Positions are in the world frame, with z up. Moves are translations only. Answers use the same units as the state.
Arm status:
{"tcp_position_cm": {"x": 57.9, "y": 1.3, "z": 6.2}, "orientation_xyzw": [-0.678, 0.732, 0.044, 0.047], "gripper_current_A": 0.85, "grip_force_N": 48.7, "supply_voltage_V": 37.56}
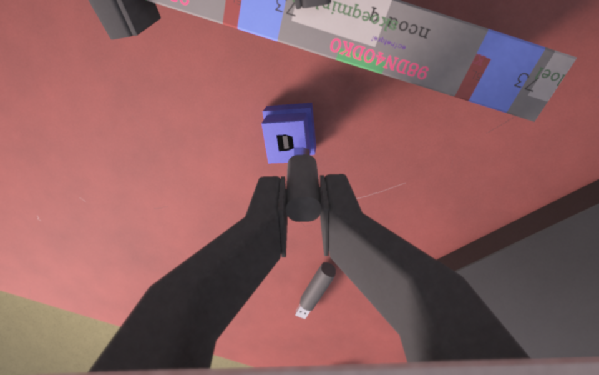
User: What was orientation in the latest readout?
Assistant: [-0.678, 0.732, 0.044, 0.047]
